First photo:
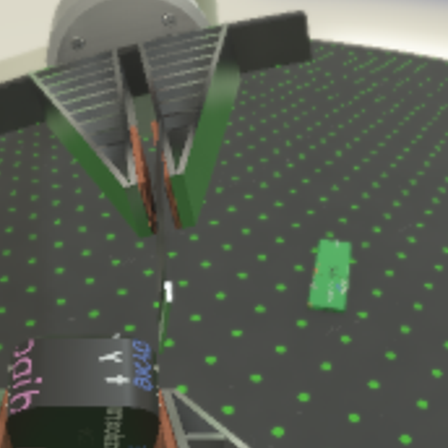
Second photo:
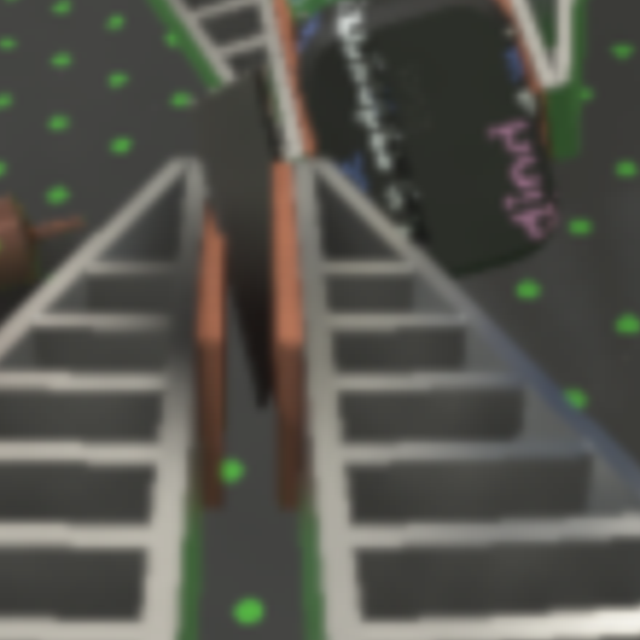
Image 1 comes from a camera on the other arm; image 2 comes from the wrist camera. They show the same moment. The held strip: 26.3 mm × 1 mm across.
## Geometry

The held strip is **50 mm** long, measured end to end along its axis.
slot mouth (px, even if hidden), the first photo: (104, 377)
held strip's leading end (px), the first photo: (164, 329)
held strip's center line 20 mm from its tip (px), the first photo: (161, 251)
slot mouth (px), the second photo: (395, 150)
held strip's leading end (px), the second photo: (285, 173)
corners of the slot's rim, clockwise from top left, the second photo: (360, 50), (372, 46), (429, 246), (417, 249)
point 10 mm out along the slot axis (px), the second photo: (400, 172)
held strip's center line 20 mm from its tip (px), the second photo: (266, 201)
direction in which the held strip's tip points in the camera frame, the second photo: [0.09, -0.10, 0.99]
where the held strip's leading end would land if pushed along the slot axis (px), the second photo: (287, 151)
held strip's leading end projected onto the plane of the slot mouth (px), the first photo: (168, 368)
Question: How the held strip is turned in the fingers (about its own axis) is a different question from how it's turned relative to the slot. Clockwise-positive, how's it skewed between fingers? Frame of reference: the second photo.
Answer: -13.1°
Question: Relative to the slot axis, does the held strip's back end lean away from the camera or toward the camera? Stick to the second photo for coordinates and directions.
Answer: toward
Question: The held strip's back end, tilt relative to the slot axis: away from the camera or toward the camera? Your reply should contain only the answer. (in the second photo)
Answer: toward
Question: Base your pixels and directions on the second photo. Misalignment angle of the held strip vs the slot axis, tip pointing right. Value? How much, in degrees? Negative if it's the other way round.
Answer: 3.7
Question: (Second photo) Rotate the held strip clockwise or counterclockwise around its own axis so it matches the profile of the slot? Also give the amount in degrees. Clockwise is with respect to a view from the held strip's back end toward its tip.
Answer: 3.1° counterclockwise
